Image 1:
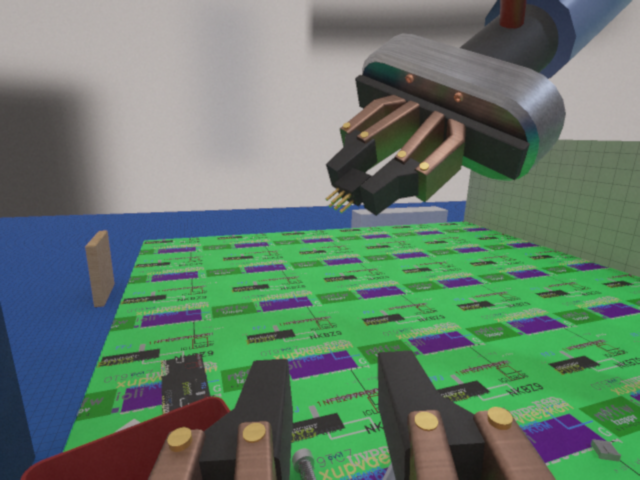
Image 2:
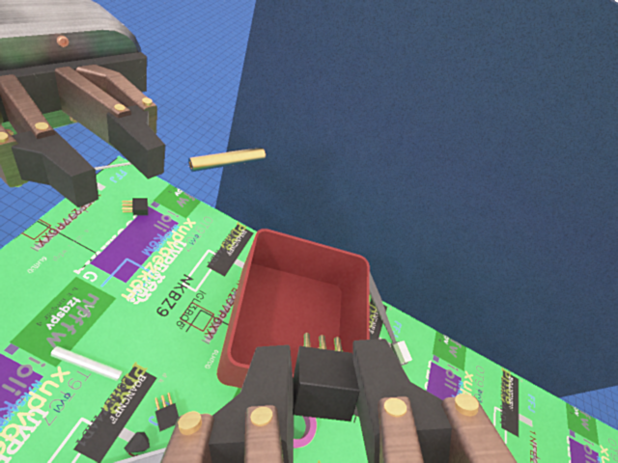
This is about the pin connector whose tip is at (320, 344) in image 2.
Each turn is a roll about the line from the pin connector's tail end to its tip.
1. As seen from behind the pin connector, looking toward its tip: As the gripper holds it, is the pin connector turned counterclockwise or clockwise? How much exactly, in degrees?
13° clockwise

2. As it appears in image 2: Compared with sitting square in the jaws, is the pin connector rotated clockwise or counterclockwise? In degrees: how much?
13° clockwise

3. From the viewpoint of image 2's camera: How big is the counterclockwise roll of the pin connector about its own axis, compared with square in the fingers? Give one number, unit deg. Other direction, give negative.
-13

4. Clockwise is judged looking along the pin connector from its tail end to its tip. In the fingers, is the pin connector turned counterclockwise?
no

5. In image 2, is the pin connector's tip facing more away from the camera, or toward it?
away
